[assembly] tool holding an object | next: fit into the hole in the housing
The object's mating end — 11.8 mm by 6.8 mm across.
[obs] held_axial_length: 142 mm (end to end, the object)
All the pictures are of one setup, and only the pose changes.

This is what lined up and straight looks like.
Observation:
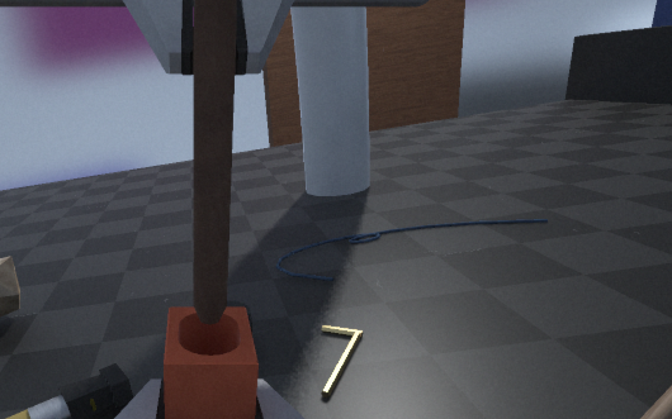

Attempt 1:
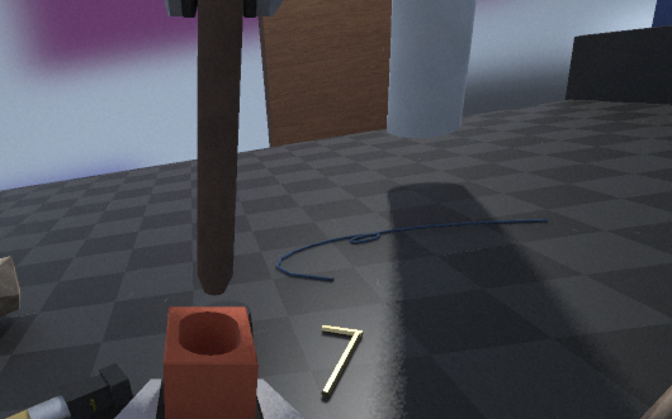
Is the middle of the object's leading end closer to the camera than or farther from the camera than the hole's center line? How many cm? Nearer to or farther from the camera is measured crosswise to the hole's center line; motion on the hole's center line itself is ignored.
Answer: 0.28 cm closer
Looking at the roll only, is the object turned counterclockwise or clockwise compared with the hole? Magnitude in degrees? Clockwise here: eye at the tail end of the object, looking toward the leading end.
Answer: 0.0°
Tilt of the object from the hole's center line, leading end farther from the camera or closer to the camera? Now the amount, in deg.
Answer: 0.2° farther
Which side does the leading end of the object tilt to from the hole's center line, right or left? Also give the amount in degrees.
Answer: 0.0°
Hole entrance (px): (209, 331)
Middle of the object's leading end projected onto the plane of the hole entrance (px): (212, 338)

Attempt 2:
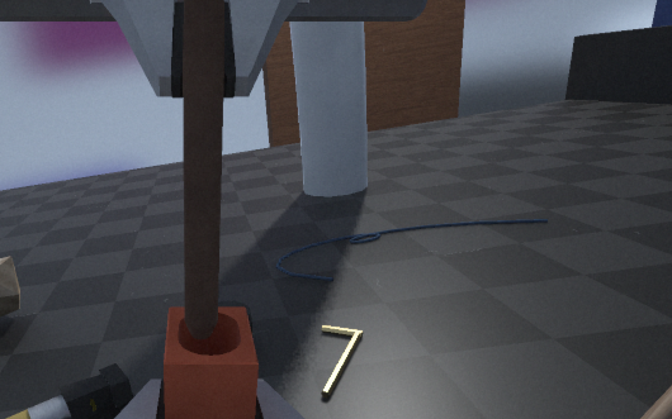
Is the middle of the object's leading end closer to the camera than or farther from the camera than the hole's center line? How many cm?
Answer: 0.01 cm farther
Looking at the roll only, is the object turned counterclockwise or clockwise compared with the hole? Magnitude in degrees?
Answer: 0.0°
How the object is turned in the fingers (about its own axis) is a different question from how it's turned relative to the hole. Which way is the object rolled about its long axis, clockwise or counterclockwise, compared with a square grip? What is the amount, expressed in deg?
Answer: 0.0°
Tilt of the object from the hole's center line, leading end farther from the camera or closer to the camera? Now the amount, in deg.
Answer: 0.1° closer
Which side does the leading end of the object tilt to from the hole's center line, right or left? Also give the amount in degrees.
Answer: 0.0°
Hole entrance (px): (209, 331)
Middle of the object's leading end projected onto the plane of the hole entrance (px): (200, 331)

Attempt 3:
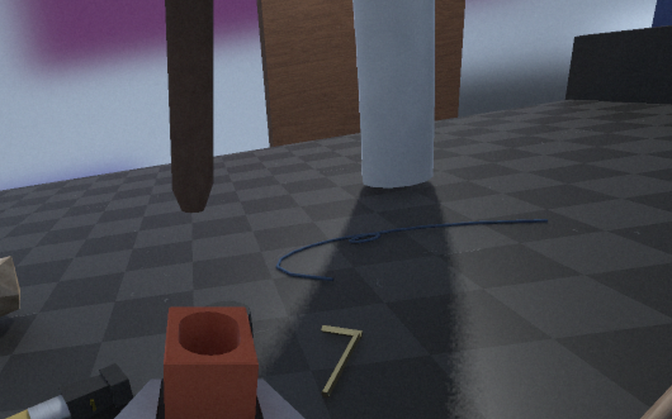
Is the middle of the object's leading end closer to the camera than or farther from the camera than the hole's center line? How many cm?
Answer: 0.41 cm closer
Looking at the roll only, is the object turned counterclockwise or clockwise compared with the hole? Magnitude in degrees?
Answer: 7.1° clockwise
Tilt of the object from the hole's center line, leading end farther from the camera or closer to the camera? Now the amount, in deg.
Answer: 0.1° farther
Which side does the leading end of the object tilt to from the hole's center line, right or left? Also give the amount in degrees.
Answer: 1.2° right
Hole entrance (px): (209, 331)
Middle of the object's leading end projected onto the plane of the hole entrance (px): (193, 341)

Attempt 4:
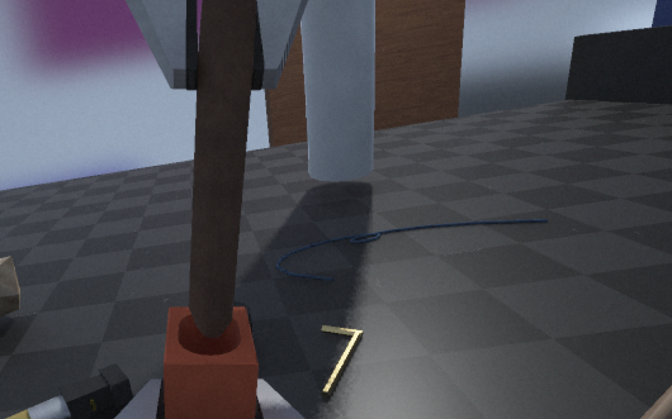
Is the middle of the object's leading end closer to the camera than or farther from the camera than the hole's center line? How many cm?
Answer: 0.13 cm closer
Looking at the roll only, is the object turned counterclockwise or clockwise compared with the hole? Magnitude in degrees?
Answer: 23.6° counterclockwise
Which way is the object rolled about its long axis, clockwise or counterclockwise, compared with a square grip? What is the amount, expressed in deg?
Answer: 23.6° counterclockwise
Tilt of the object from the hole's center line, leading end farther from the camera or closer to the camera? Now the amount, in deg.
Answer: 0.1° farther
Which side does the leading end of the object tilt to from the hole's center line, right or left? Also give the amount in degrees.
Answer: 2.1° left
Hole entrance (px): (209, 331)
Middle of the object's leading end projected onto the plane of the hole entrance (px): (208, 335)

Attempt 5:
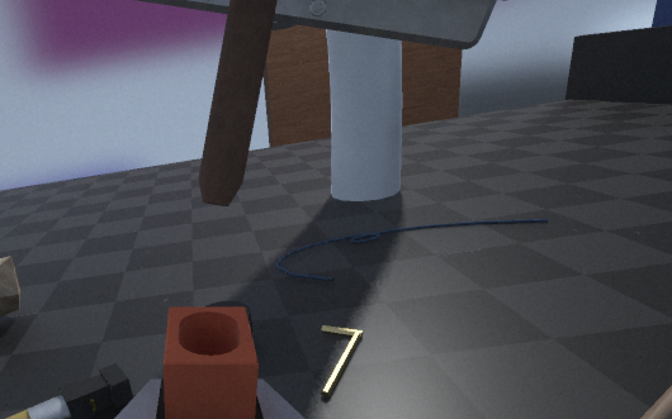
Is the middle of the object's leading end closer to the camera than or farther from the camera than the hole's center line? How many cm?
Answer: 0.63 cm closer
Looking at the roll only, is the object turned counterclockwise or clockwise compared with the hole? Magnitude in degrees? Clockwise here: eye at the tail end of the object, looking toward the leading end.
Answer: 6.8° counterclockwise
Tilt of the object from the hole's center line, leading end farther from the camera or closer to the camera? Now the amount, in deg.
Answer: 18.0° closer
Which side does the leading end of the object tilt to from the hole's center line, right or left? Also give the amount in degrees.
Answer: 9.4° left
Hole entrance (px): (209, 331)
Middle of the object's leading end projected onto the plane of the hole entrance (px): (212, 348)

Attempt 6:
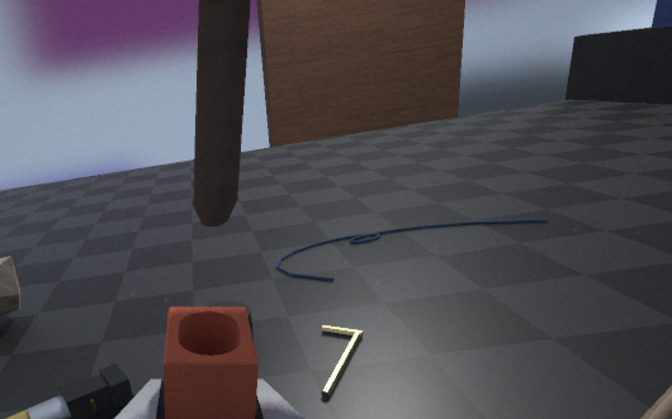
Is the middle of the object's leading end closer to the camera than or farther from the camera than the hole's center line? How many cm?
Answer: 0.40 cm farther
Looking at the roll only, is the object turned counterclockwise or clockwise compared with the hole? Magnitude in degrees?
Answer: 25.2° clockwise
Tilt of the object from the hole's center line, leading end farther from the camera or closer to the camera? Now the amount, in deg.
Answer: 1.2° closer
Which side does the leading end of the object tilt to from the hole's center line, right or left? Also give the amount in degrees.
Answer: 1.5° left
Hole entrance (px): (209, 331)
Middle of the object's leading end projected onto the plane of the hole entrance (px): (212, 322)

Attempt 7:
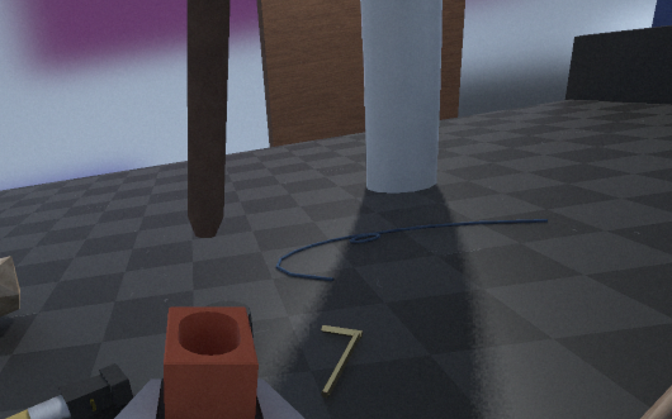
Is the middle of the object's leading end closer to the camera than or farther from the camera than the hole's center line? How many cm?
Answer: 0.14 cm farther
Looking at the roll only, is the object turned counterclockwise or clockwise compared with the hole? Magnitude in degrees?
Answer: 0.0°
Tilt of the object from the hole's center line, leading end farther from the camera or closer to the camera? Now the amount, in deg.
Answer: 0.0°
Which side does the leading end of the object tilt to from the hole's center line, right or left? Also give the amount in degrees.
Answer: 0.1° left
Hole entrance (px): (209, 331)
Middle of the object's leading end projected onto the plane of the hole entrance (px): (203, 328)
